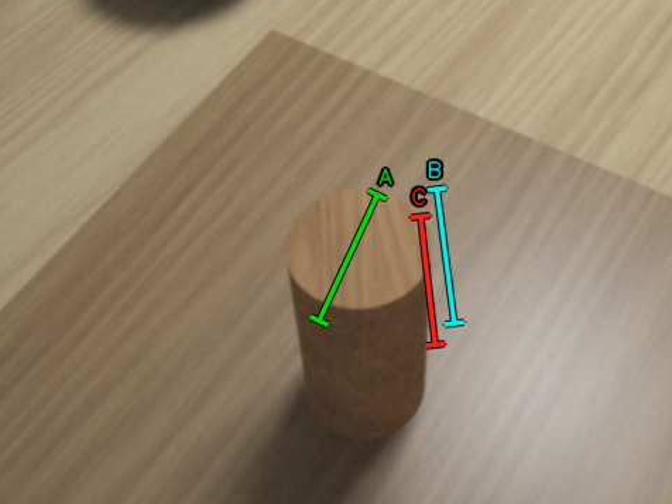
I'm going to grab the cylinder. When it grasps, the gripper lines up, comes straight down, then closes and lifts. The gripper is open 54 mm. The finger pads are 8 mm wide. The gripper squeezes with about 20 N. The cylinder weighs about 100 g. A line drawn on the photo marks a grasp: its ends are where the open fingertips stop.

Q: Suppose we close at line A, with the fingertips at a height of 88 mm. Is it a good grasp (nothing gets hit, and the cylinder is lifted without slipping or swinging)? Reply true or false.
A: true
